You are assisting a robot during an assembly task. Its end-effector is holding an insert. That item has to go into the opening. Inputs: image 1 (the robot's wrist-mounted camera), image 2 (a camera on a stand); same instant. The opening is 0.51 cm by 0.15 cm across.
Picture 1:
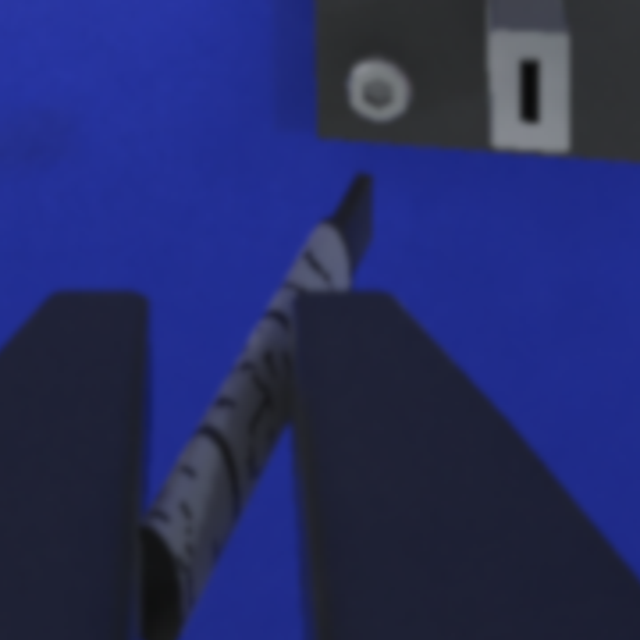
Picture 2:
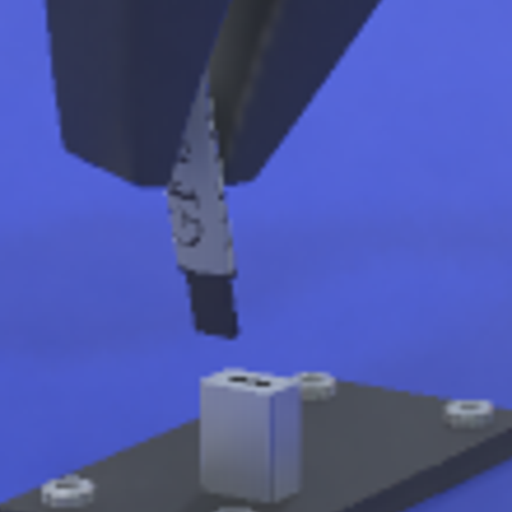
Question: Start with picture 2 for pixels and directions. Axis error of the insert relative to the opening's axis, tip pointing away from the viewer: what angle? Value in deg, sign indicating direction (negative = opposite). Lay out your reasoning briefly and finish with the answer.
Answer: If it were straight, the insert would be seen about 74° from end-on
It's seen about 62° from end-on
Its tail end leans 74 - 62 = 12° toward the viewer, so its tip points away from the viewer
Answer: 12
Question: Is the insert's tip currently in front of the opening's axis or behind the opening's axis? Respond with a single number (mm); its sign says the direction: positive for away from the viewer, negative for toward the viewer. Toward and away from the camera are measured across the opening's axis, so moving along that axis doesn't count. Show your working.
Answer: Picture 2: tip at (217, 333), opening at (249, 381)
Picture 1: tip at (365, 203), opening at (529, 91)
Let g be the gap along the axis, d the offset away from picture 2's camera, and s the offset to the right in picture 2
s ≈ -3.1 mm
In picture 2 it looks 5.0 mm out along the axis: 0.96 g + 0.29 d = 5.0
In picture 1 it looks -11.9 mm across the axis (right is positive): 0.87 d + 0.5 s = -11.9
Solving: g = 8.8 mm, d = -11.9 mm
Answer: -11.9
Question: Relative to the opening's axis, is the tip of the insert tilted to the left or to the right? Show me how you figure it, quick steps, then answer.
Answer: Tip at (217, 333)
20 mm back along its center line: (189, 157)
If it were straight, that would be at (213, 141)
The difference has a component of 23.6 px to the left
At about 10.22 px/mm, that's 23.6 / 10.22 = 2.3 mm
Its tail end leans asin(2.3 / 20) = 7° that way, so its tip points to the right
Answer: right
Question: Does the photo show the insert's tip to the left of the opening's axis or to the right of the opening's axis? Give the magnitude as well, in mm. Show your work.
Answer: Tip at (217, 333), opening at (249, 381)
Gap along the axis ≈ 8.8 mm
Pushed straight in, it lands at (219, 416)
Its miss has a component of 31.2 px to the left
Scale that way ≈ 9.91 px/mm
Offset = 31.2 / 9.91 = 3.1 mm
Answer: left, 3.1 mm
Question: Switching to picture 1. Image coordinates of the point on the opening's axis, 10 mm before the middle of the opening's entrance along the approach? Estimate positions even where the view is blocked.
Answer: (538, 165)
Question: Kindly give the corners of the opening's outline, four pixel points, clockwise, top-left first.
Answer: (519, 57), (540, 58), (540, 124), (519, 123)
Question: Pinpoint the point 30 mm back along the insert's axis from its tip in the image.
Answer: (166, 570)
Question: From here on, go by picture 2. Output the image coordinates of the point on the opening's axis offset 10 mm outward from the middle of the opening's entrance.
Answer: (247, 288)
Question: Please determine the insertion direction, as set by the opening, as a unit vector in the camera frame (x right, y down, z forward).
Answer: [-0.02, 0.98, 0.21]
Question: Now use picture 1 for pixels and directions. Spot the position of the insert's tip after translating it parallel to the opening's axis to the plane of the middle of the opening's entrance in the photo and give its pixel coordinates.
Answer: (374, 136)
